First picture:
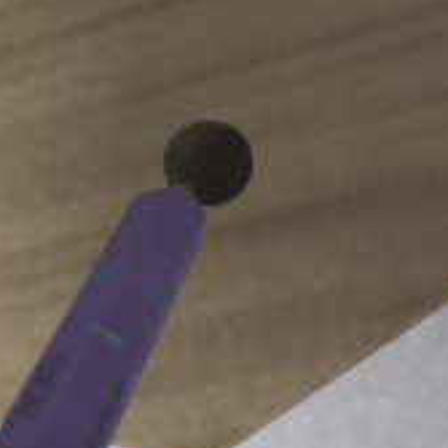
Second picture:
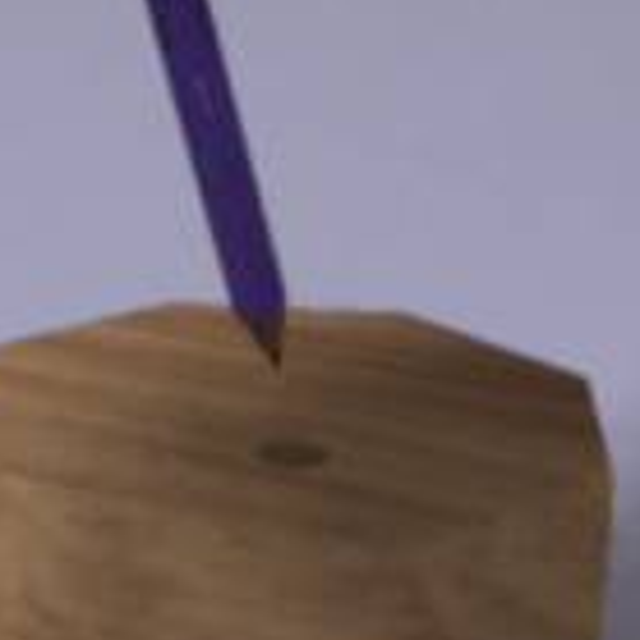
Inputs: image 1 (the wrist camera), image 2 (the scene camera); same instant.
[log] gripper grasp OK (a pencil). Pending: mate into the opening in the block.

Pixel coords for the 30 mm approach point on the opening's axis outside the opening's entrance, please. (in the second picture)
(301, 214)
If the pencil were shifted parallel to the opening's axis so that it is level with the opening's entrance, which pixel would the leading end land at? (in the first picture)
(202, 189)
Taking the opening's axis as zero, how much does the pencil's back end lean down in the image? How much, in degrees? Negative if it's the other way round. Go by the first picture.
21.2
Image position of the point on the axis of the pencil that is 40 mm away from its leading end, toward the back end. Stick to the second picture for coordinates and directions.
(197, 76)
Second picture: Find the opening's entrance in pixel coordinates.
(291, 453)
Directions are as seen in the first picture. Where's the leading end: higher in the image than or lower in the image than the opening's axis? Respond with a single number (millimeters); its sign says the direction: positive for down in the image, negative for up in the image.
3
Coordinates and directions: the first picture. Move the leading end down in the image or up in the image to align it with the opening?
up
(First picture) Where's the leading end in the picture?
(185, 186)
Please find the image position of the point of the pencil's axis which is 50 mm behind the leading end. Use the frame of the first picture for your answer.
(62, 423)
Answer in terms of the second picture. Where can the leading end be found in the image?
(277, 366)
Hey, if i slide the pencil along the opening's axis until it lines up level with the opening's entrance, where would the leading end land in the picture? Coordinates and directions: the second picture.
(274, 458)
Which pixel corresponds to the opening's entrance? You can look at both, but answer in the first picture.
(207, 163)
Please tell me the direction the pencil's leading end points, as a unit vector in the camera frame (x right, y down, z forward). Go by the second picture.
[0.22, 0.82, 0.53]
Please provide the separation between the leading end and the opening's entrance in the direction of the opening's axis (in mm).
12 mm
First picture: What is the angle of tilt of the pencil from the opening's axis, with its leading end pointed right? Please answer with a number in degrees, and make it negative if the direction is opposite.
1.6
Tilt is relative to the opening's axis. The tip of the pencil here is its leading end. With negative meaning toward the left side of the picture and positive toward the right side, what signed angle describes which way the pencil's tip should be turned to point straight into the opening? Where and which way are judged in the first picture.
-1.6°
